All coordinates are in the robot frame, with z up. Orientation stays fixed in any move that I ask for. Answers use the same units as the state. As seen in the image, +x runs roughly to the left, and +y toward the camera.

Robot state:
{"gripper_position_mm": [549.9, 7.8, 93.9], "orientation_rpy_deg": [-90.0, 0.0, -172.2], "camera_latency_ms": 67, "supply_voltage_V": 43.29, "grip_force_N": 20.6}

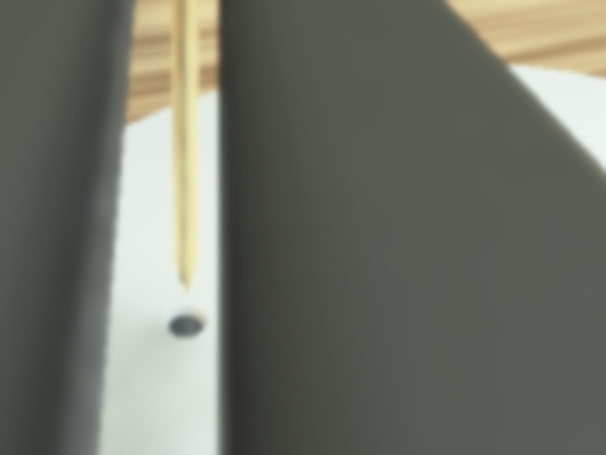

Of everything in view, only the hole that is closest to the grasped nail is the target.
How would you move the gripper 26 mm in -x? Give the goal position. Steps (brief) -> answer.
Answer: Now at [549.9, 7.8, 93.9]
Move by [-26.0, 0.0, 0.0]
x: 549.9 - 26.0 = 523.9
y: 7.8 + 0.0 = 7.8
z: 93.9 + 0.0 = 93.9
So: [523.9, 7.8, 93.9]

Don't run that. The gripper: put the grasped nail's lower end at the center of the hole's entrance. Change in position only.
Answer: [0.1, 0.1, -3.8]
